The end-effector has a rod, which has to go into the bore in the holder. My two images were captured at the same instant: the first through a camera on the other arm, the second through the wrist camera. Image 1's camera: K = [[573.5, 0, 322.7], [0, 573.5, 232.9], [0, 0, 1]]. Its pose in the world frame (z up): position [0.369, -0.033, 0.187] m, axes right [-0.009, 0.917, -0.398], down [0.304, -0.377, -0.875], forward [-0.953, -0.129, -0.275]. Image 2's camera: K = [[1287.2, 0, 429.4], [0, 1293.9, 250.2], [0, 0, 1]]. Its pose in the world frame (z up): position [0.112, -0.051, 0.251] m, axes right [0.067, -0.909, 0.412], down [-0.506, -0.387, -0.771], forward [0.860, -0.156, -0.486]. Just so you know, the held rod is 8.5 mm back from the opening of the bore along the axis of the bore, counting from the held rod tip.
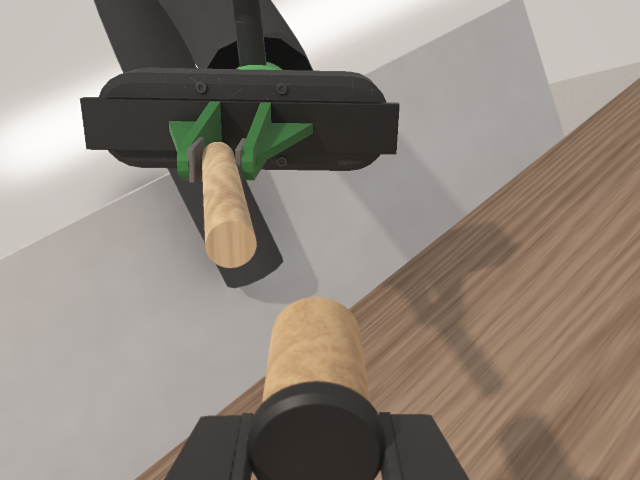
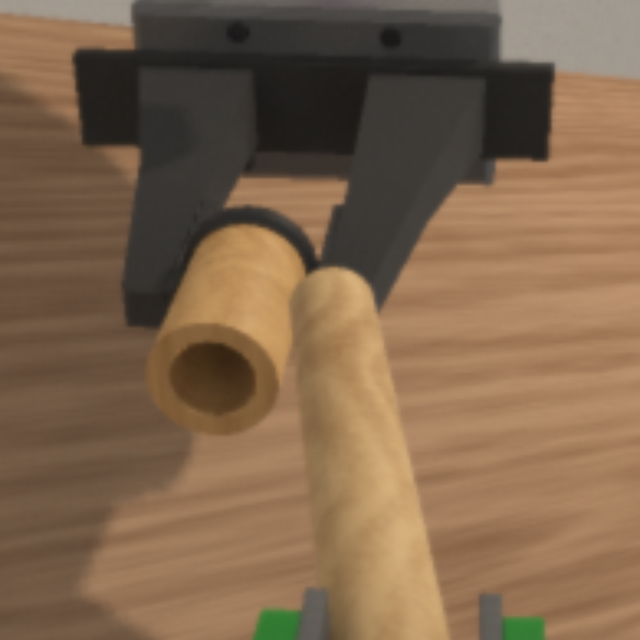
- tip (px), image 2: [331, 305]
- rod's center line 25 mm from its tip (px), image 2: [349, 413]
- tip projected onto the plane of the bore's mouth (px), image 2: [338, 274]

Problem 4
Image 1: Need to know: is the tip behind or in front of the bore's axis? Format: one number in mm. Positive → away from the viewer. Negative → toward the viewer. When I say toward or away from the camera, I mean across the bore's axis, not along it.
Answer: -14.7

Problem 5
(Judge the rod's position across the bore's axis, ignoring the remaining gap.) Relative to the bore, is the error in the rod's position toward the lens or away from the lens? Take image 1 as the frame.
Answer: Toward the lens
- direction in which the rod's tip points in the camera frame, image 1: [0.20, 0.36, -0.91]
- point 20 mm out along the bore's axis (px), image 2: [182, 466]

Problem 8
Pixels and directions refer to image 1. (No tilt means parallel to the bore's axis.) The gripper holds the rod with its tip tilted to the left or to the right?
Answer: The tip is tilted to the right.

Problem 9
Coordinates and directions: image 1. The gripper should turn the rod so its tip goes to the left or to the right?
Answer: So the tip goes to the left.
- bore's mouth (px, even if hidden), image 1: [315, 336]
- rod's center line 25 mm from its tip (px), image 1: [225, 208]
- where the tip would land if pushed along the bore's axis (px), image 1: [225, 260]
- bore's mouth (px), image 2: [212, 380]
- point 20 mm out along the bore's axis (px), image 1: [315, 294]
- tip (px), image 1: [231, 244]

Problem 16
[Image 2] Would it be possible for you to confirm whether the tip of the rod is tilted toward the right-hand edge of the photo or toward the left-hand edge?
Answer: It is tilted toward the left-hand edge.

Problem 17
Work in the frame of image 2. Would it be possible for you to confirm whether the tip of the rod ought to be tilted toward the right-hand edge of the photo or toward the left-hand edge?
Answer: It ought to be tilted toward the right-hand edge.

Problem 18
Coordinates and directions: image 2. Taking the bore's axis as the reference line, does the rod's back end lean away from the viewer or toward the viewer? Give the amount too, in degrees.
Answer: 4° toward

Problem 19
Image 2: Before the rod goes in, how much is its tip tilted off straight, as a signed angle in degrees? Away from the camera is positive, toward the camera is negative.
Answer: +4°
